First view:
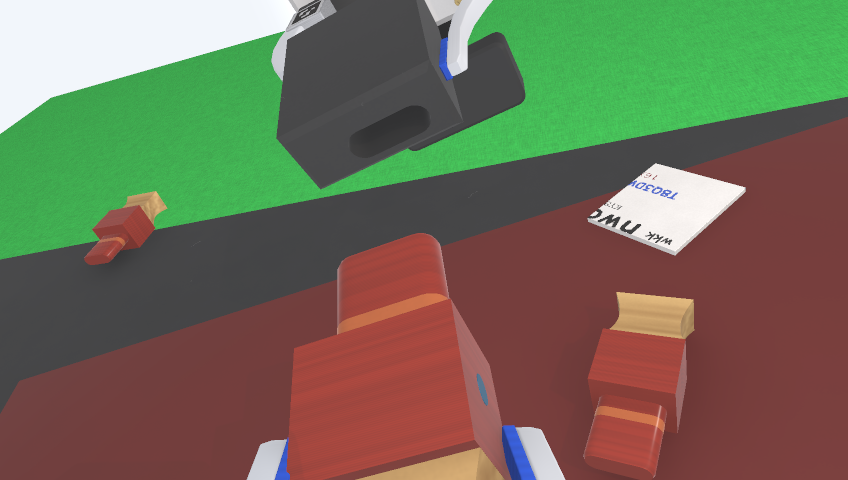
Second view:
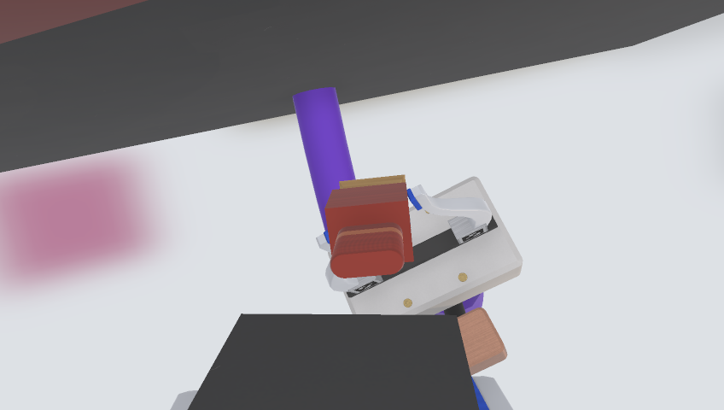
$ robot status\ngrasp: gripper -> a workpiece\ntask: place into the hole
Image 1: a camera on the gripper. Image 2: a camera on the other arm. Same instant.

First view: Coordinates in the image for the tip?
(388, 256)
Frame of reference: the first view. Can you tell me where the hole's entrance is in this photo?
(389, 132)
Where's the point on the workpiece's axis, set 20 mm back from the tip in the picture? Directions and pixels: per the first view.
(394, 336)
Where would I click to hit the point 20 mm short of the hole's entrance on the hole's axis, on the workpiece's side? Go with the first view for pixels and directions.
(394, 182)
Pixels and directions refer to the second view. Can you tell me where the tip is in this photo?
(366, 264)
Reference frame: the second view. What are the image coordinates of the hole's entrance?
(369, 344)
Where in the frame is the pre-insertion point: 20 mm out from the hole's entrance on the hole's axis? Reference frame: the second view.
(372, 298)
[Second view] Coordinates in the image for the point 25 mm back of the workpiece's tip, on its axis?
(369, 234)
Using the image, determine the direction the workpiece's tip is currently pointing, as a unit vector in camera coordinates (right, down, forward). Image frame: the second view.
[-0.06, 0.31, -0.95]
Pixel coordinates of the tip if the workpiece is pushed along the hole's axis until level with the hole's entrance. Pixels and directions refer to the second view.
(356, 349)
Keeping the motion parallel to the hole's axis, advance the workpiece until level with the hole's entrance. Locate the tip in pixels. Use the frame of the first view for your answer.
(377, 133)
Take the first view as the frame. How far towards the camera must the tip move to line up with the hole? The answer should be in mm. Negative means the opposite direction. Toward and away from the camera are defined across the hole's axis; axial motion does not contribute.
-0.1
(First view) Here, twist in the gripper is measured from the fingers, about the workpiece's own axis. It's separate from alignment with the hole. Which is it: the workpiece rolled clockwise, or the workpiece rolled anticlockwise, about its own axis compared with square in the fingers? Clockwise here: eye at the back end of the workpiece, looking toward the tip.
anticlockwise
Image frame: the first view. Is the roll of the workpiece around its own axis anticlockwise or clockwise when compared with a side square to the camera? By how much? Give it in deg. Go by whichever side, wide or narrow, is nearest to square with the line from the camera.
anticlockwise, 20 degrees
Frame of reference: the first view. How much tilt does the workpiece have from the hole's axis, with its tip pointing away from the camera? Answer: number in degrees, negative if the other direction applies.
0
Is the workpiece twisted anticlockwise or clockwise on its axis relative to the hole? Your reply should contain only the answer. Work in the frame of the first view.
clockwise
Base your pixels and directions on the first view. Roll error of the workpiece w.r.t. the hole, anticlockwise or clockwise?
clockwise
